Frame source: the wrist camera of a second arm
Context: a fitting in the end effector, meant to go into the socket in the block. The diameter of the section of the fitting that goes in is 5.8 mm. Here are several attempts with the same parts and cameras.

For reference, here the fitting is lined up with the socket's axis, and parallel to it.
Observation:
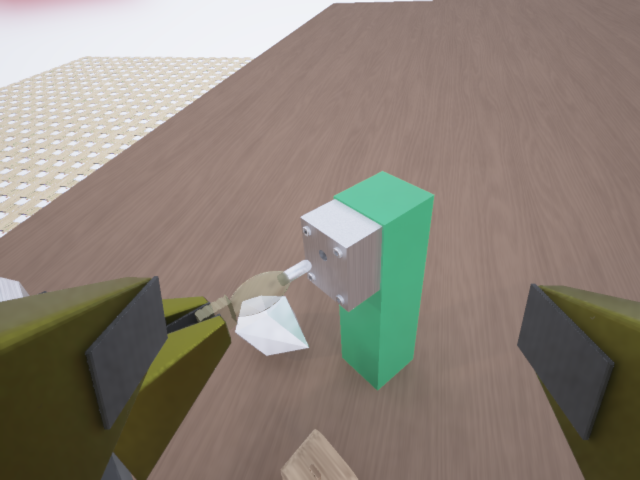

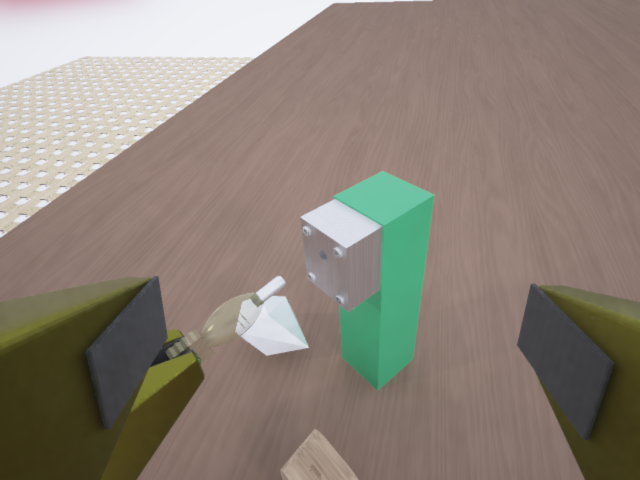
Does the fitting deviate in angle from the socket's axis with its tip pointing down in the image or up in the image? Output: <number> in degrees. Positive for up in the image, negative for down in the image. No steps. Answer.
7.4

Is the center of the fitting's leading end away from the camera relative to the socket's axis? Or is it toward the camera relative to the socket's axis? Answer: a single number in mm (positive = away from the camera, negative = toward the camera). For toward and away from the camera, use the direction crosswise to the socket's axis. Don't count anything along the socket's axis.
0.1

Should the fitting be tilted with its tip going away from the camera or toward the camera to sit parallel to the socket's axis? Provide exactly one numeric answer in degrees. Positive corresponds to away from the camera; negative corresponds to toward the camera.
8.1
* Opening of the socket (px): (322, 255)
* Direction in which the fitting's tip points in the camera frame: [0.74, -0.57, 0.36]

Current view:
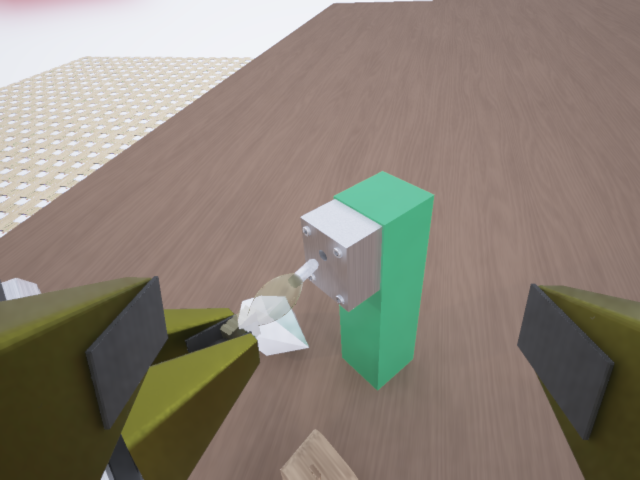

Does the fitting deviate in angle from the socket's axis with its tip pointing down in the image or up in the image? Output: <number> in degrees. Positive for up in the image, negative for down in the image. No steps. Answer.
9.7

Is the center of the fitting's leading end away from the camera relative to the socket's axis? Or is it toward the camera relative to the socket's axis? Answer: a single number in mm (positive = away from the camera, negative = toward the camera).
-0.8

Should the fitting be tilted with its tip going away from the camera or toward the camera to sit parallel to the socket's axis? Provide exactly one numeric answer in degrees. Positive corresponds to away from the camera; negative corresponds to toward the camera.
-9.5
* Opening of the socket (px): (322, 255)
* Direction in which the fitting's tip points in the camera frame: [0.59, -0.52, 0.62]

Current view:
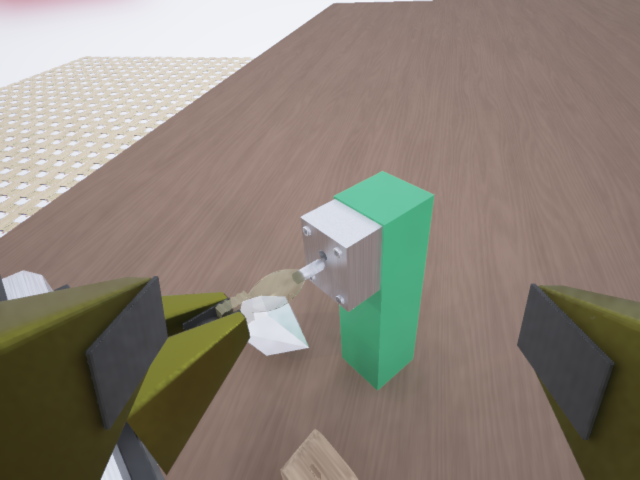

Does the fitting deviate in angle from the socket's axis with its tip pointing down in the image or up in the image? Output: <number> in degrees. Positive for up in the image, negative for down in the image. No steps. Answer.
-1.1

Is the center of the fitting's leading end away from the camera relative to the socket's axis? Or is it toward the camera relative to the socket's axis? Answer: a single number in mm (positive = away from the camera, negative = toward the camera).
3.2

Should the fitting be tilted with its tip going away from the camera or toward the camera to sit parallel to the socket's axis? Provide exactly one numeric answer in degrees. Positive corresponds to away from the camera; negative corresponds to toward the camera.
-3.2
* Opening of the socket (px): (322, 255)
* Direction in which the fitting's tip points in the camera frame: [0.75, -0.40, 0.53]

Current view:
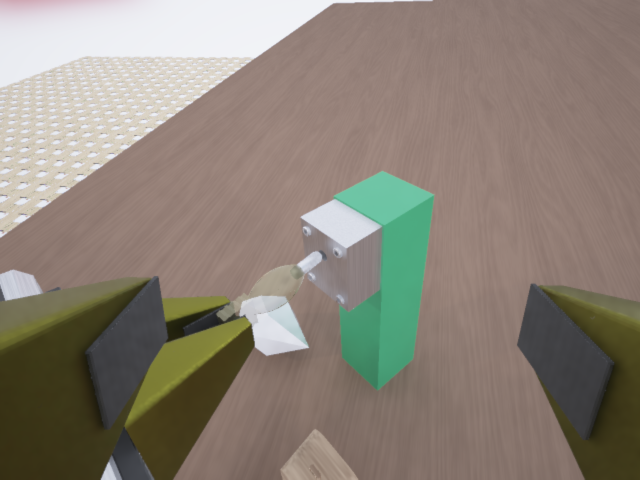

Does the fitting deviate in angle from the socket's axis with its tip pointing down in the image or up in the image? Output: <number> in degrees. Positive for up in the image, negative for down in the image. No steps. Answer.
6.1

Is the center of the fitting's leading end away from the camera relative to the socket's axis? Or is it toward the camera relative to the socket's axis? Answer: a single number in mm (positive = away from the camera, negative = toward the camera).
-3.4

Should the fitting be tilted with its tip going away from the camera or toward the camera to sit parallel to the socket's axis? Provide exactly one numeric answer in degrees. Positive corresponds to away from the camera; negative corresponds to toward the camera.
-5.4
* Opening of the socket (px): (322, 255)
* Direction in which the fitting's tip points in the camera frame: [0.66, -0.49, 0.57]

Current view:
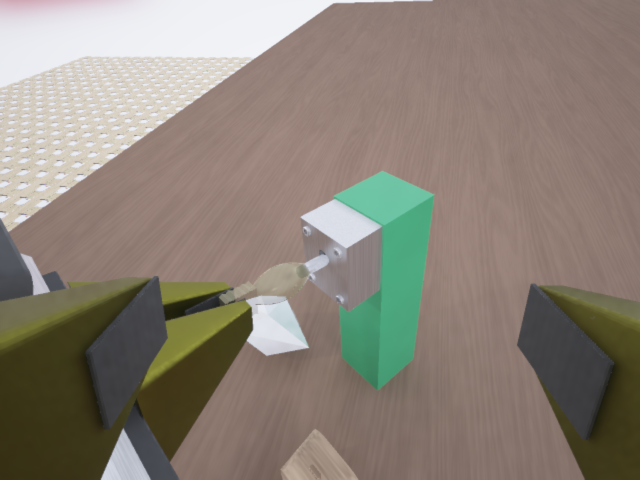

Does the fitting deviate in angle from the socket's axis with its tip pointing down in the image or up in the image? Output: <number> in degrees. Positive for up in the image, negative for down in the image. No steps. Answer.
-2.6

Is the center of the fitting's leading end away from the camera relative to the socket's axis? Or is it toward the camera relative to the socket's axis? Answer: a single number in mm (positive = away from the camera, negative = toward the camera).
-1.8

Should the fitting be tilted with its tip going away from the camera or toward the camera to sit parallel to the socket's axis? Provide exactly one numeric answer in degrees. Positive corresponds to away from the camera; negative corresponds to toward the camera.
-7.2
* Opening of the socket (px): (322, 255)
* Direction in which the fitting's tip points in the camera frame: [0.73, -0.35, 0.59]

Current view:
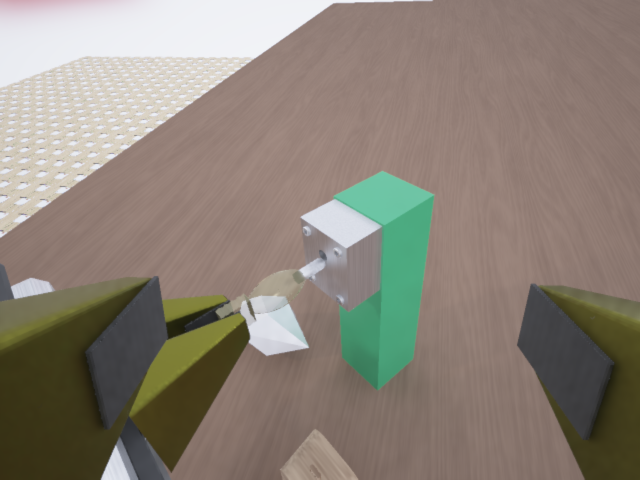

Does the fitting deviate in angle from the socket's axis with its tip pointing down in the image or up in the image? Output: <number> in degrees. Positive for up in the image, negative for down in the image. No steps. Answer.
0.8

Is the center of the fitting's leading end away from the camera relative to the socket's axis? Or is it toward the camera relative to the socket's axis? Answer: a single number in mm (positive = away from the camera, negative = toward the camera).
3.5

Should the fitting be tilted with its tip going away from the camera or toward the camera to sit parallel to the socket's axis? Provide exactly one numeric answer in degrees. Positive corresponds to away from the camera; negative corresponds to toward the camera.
2.1
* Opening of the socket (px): (322, 255)
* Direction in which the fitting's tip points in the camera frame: [0.77, -0.45, 0.46]

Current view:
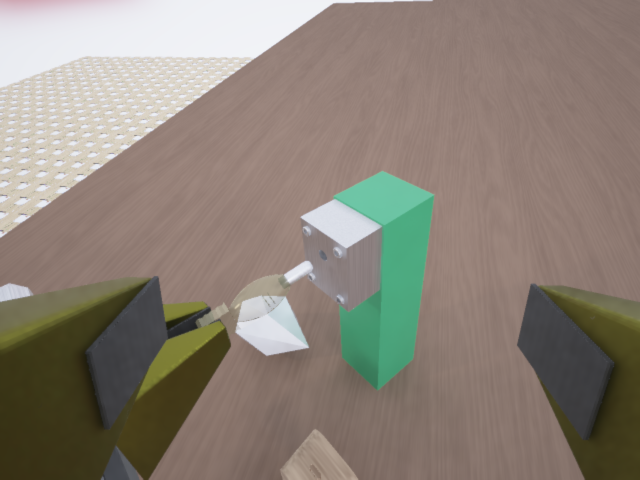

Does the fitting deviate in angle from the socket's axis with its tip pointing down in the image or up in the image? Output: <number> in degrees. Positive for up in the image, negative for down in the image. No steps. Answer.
2.4

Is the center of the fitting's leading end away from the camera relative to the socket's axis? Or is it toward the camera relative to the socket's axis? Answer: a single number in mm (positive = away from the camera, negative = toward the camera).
-2.4

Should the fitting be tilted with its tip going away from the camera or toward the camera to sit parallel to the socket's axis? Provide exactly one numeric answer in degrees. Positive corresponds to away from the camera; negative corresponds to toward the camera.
12.3
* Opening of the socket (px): (322, 255)
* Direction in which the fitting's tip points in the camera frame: [0.81, -0.52, 0.29]
